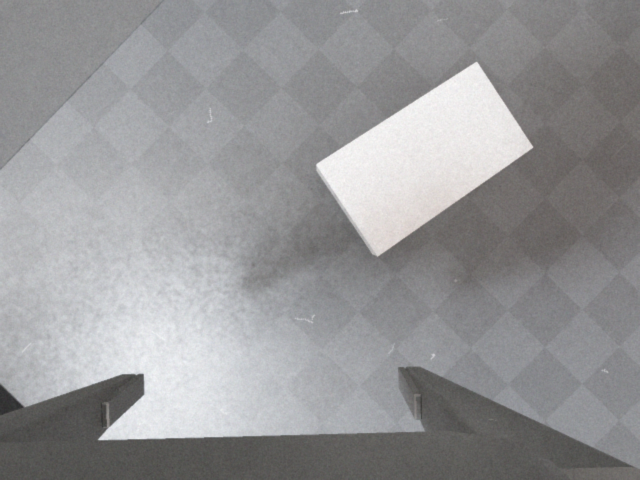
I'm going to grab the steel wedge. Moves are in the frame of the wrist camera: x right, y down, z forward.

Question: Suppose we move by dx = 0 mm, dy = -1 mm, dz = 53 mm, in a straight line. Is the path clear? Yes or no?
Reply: Yes

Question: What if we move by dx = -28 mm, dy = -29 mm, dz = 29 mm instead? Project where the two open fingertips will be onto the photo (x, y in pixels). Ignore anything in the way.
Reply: (104, 292) and (319, 287)

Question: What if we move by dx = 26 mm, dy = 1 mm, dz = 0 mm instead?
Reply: (217, 387) and (470, 380)

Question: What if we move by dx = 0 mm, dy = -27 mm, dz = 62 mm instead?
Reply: (194, 289) and (376, 284)

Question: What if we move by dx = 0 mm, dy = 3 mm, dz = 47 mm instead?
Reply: (184, 356) and (380, 351)

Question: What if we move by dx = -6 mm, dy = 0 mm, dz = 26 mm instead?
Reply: (156, 363) and (373, 357)

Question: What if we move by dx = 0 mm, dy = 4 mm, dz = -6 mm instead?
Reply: (137, 401) and (401, 395)

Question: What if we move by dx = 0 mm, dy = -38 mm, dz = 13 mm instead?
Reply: (158, 274) and (392, 268)
